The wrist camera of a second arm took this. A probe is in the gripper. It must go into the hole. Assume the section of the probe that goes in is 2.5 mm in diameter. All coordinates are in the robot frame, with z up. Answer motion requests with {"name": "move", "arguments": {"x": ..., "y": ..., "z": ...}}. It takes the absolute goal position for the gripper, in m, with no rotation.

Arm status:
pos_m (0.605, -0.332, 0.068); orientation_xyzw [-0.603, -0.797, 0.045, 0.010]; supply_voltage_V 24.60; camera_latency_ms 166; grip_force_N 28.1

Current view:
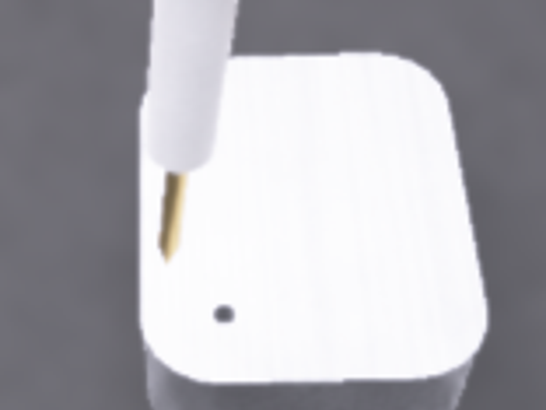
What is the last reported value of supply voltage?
24.60 V
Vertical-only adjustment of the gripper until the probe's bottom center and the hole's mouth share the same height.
{"name": "move", "arguments": {"x": 0.605, "y": -0.332, "z": 0.060}}
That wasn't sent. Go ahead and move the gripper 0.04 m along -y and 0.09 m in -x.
{"name": "move", "arguments": {"x": 0.515, "y": -0.372, "z": 0.068}}
